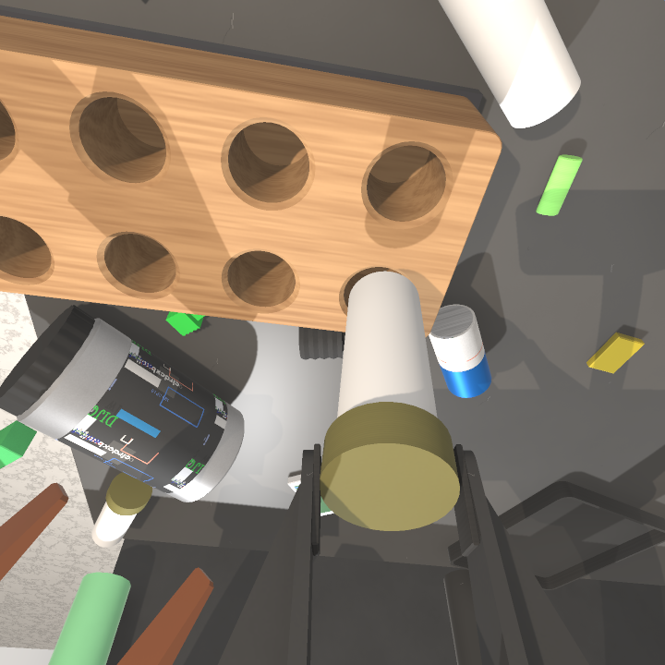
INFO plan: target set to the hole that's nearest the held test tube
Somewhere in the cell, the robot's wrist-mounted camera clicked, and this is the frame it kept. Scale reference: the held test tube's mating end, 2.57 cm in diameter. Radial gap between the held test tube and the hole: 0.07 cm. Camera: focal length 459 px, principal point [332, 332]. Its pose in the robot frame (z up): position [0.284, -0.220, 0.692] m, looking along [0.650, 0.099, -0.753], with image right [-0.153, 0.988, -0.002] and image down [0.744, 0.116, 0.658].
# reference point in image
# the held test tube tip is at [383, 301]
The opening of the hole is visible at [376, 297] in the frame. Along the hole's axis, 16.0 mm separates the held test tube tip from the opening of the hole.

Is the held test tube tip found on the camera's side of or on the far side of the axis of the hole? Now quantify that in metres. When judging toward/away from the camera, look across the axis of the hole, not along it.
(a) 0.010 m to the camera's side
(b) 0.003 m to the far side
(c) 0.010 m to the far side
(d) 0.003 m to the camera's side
a

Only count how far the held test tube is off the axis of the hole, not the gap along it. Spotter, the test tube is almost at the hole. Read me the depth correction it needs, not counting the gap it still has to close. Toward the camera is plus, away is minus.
-10 mm

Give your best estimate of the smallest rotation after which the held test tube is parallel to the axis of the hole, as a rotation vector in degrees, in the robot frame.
[-5, 5, 0]

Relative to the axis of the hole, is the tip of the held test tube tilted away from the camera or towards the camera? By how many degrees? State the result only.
7° away

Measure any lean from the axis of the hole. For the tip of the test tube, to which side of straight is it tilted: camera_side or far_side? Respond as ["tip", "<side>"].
["tip", "far_side"]

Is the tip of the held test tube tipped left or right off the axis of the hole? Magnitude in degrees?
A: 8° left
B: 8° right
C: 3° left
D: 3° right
D

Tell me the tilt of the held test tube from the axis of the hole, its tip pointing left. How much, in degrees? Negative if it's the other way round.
-3

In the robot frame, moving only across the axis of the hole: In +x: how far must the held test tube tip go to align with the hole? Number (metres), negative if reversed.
0.010

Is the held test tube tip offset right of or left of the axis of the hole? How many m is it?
0.002 m right
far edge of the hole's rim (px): [380, 322]
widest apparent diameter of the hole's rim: 67 px
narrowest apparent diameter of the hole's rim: 53 px
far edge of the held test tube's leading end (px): [386, 327]
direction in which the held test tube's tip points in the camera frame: [0.08, -0.57, 0.82]
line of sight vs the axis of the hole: 37°
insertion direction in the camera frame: [0.00, -0.66, 0.75]
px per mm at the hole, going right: 2.5
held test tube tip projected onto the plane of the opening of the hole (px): [380, 276]
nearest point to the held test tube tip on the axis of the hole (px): [379, 323]
